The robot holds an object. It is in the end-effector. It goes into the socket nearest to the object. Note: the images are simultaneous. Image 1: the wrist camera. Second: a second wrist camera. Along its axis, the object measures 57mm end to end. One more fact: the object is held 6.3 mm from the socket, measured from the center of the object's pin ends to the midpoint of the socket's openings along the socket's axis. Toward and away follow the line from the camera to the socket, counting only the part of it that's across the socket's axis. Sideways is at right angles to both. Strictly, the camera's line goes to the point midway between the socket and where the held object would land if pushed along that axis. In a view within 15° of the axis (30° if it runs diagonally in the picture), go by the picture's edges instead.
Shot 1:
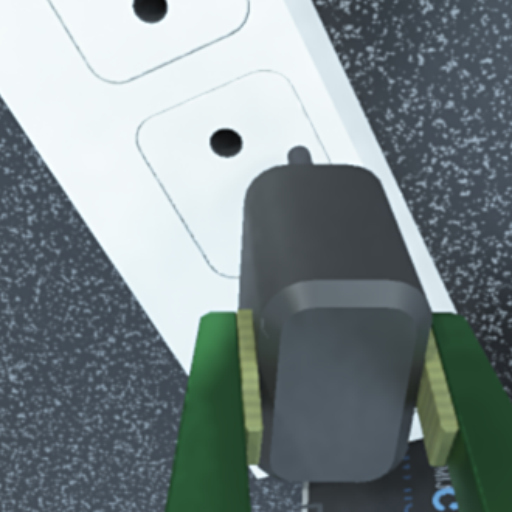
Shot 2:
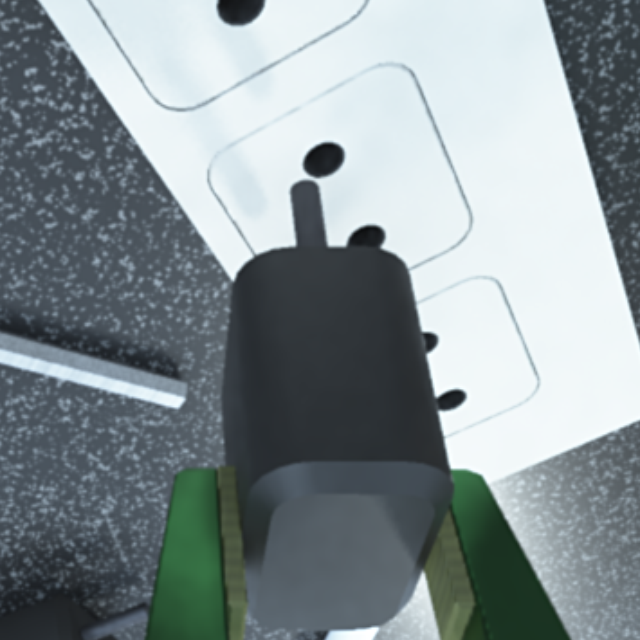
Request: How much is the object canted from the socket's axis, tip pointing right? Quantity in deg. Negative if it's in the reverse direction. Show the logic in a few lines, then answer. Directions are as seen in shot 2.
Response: Tip at (296, 237)
50 mm back along its center line: (331, 516)
If it were straight, that would be at (397, 500)
The difference has a component of 66.9 px left
At about 8.2 px/mm, that's 66.9 / 8.2 = 8.2 mm
Its rear end leans asin(8.2 / 50) = 9° that way, so its tip points right
So: 9
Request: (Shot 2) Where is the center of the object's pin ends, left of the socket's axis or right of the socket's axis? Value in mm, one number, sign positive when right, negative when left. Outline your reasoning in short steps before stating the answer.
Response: Tip at (296, 237), socket at (345, 201)
Gap along the axis ≈ 6.3 mm
Pushed straight in, it lands at (286, 211)
Its miss has a component of 58.5 px left
Scale that way ≈ 6.63 px/mm
Offset = 58.5 / 6.63 = 8.8 mm
So: -8.8
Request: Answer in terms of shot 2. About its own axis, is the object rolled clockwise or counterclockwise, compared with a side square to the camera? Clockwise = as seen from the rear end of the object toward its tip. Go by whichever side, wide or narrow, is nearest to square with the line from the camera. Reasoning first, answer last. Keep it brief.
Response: Across its tip, its midline runs from (282, 237) to (310, 237)
Square to the camera, that would run from (282, 239) to (310, 235)
So it's rolled about 12° clockwise
So: clockwise
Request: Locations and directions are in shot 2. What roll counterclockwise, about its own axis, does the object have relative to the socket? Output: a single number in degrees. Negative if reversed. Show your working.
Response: Across its tip, its midline runs from (282, 237) to (310, 237)
Matched to the socket, that would run from (283, 242) to (309, 232)
So it's rolled about 29° clockwise
So: -29
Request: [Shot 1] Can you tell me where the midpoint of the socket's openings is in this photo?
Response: (247, 182)
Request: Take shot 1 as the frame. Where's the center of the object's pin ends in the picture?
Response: (294, 200)
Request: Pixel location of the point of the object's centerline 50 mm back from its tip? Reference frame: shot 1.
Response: (332, 366)
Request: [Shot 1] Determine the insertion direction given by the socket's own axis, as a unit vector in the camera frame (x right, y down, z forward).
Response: [0.16, -0.59, 0.79]
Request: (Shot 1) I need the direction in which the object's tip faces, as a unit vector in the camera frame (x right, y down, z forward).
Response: [0.00, -0.56, 0.83]
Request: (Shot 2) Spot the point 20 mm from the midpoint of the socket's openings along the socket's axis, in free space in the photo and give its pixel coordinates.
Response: (384, 288)
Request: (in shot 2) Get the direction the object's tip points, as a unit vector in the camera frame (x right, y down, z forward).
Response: [0.00, -0.80, 0.60]
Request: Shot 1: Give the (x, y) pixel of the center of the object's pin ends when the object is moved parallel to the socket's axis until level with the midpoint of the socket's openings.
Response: (296, 183)
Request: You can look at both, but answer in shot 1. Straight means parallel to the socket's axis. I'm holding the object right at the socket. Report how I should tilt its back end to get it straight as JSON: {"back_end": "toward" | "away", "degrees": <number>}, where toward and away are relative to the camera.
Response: {"back_end": "away", "degrees": 3}
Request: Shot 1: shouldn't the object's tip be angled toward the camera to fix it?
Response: yes
